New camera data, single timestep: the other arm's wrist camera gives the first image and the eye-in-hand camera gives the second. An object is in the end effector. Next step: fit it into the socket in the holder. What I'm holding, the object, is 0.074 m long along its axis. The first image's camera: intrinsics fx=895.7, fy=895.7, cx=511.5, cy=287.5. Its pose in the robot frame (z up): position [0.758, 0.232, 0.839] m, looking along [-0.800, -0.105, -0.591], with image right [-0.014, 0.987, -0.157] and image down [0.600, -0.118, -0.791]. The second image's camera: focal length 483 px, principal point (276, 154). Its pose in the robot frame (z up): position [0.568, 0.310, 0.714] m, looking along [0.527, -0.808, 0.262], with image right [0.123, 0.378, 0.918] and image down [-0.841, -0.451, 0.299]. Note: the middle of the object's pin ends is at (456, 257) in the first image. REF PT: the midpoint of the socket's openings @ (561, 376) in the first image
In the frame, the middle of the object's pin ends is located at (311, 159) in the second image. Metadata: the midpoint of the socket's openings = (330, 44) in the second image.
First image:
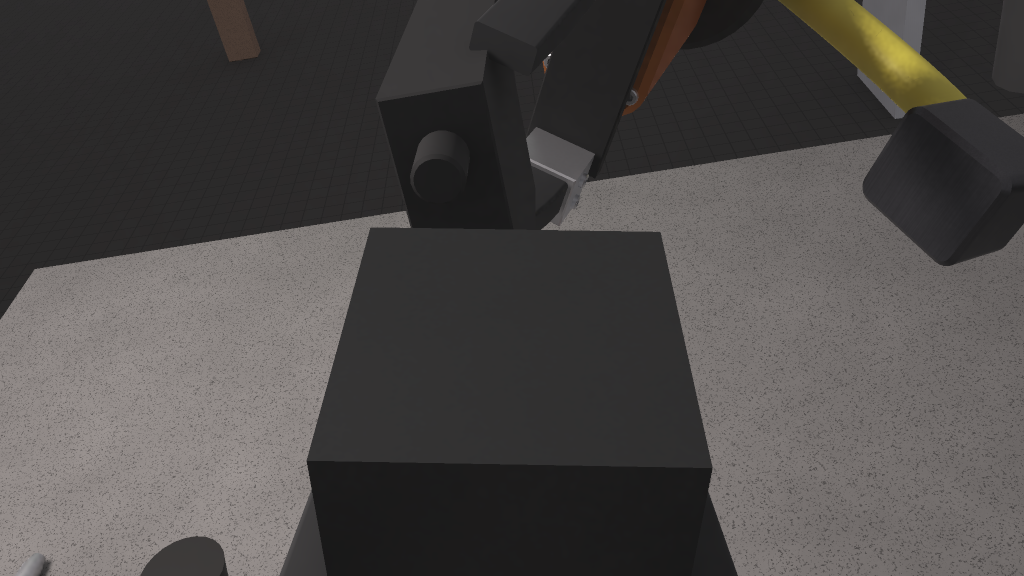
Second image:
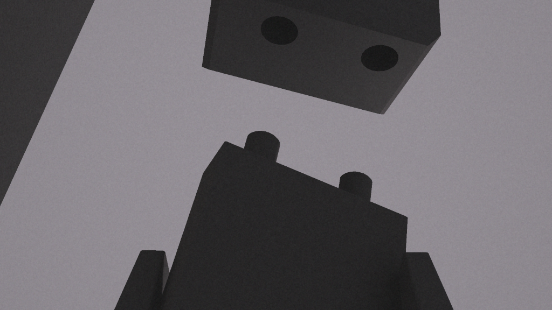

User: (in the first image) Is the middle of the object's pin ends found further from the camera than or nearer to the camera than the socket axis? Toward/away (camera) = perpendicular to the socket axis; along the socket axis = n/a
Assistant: Nearer
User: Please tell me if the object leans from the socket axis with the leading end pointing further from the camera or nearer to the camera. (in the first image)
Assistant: Nearer
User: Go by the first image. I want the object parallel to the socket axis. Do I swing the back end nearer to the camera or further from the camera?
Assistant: Nearer
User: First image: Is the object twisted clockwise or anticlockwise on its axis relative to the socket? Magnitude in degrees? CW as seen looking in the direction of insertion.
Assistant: Clockwise, 11 deg
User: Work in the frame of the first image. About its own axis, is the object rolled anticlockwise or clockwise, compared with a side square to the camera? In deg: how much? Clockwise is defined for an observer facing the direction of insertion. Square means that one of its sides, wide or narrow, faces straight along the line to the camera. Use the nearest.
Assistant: Clockwise, 20 deg
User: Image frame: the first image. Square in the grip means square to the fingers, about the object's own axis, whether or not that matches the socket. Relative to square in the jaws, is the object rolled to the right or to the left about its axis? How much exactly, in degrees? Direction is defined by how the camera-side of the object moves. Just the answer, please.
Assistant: Left, 25 deg
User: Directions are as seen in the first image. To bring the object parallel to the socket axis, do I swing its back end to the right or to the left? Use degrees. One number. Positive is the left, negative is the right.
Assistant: 0
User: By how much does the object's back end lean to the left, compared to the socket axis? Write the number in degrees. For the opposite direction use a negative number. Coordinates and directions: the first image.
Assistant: 0
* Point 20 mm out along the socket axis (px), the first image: (558, 294)
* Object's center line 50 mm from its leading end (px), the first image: (474, 139)
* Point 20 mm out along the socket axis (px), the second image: (323, 102)
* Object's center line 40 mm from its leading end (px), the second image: (282, 306)
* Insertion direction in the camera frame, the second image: [0.14, -0.83, 0.53]
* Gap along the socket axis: 26 mm
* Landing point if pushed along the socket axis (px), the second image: (320, 85)
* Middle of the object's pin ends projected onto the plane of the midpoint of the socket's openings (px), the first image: (444, 361)
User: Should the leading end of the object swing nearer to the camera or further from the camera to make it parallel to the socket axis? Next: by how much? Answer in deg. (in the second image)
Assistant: Nearer, 1 deg
